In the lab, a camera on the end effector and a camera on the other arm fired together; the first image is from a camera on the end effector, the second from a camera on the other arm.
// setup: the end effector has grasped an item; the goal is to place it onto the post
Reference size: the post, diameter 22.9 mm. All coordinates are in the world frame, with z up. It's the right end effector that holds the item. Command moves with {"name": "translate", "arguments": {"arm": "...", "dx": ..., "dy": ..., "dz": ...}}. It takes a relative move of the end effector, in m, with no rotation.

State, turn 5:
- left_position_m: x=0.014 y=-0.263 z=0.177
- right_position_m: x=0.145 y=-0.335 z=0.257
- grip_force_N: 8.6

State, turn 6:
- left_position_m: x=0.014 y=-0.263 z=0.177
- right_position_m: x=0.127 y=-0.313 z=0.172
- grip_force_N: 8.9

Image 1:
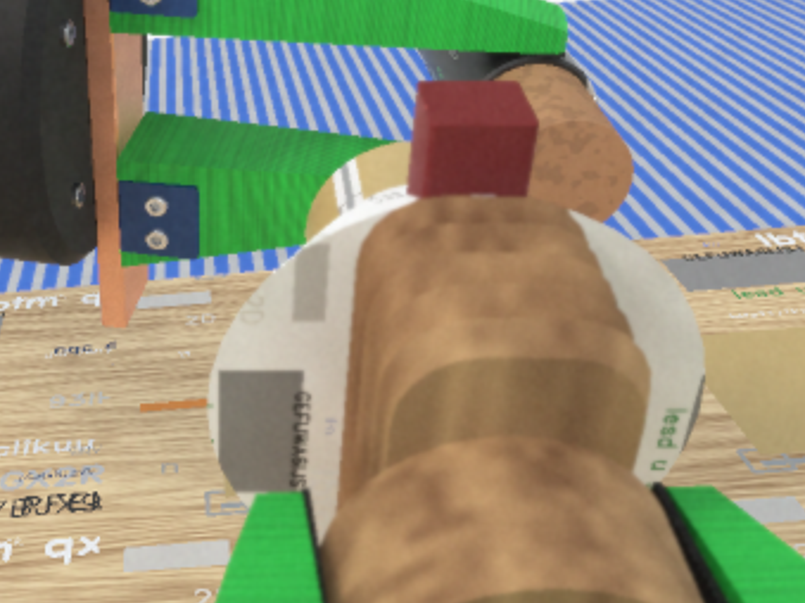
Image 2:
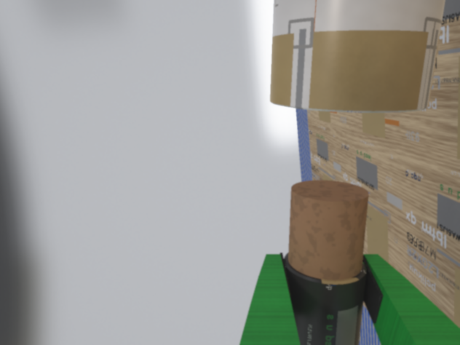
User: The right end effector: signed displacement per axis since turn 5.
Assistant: x=-0.018 y=0.022 z=-0.085
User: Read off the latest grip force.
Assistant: 8.9 N
